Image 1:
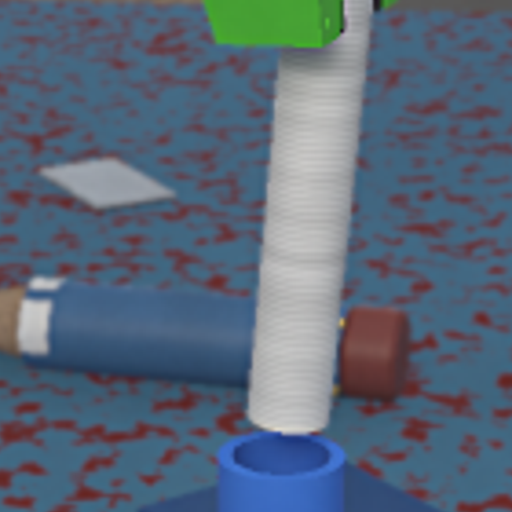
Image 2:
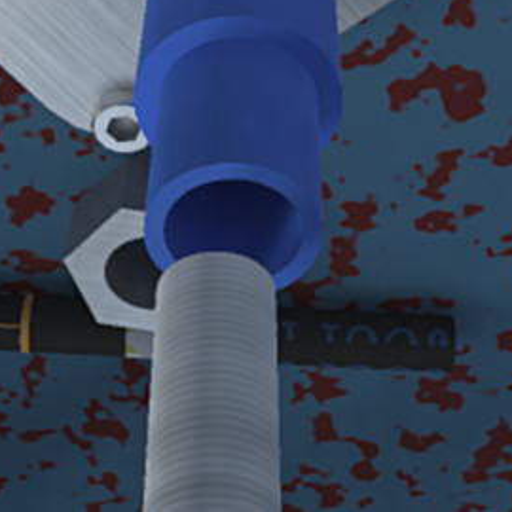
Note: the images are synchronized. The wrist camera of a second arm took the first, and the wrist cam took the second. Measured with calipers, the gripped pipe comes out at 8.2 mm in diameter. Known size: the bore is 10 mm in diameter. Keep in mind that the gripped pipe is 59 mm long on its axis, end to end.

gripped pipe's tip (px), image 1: (288, 416)
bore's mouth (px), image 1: (281, 455)
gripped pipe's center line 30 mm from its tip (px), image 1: (316, 124)
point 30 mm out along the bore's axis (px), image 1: (285, 167)
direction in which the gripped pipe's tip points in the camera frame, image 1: [-0.04, 0.89, 0.45]
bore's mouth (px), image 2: (233, 232)
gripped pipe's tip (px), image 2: (216, 292)
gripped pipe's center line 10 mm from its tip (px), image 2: (214, 414)
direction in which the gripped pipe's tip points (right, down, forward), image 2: [-0.02, -0.60, 0.80]
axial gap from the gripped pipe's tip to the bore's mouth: 4.8 mm
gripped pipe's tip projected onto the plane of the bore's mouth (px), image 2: (218, 244)
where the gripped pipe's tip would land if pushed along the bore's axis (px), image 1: (287, 460)

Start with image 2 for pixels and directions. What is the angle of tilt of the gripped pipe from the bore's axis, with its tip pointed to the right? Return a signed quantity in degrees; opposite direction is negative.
-1.3

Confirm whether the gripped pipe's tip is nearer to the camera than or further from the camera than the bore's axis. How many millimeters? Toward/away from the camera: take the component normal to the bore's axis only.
further, 1.2 mm

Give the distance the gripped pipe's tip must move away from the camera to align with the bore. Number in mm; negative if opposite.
-1.2

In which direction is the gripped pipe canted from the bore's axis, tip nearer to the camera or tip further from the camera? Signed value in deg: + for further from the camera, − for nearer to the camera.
-4.2

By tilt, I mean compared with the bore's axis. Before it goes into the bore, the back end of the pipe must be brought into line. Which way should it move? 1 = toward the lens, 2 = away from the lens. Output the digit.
1

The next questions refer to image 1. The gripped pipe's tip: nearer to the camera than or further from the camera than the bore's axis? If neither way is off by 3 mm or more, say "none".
none

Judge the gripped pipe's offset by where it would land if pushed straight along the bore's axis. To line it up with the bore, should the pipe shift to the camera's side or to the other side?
the other side
